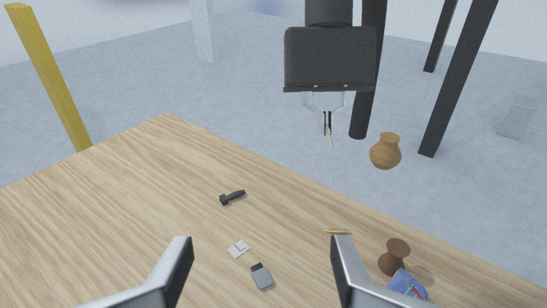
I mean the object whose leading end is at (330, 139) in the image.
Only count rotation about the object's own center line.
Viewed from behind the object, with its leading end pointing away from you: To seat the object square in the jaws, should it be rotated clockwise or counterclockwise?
Counterclockwise
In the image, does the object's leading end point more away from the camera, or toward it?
Toward
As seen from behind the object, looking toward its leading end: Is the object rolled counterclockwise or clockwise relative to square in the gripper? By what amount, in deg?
14 degrees clockwise
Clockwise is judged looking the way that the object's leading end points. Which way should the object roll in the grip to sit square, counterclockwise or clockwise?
Counterclockwise
